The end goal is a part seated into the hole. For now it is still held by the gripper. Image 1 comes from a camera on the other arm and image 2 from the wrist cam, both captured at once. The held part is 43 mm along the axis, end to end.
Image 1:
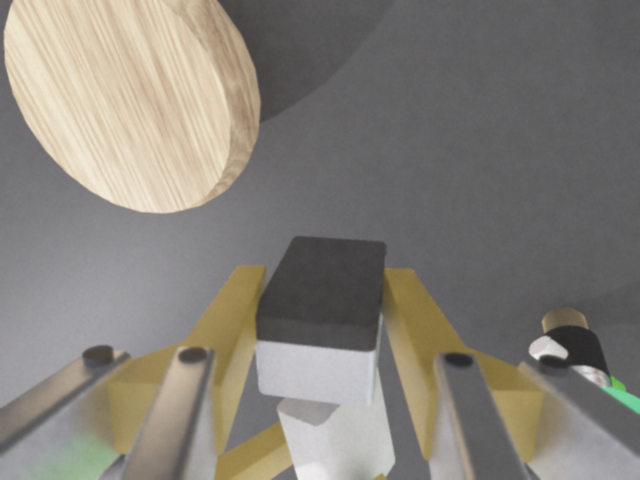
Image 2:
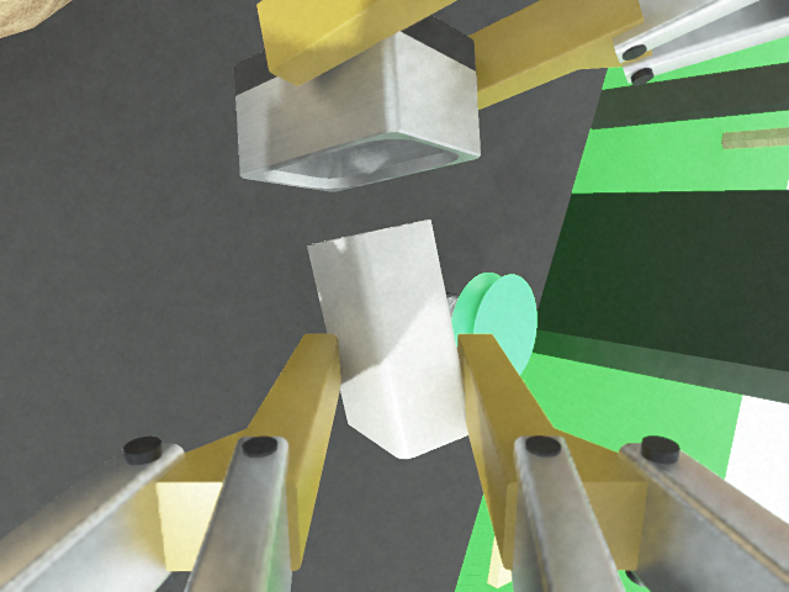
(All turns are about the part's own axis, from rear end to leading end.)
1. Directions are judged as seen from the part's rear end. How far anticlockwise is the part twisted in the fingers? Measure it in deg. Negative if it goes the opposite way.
-25
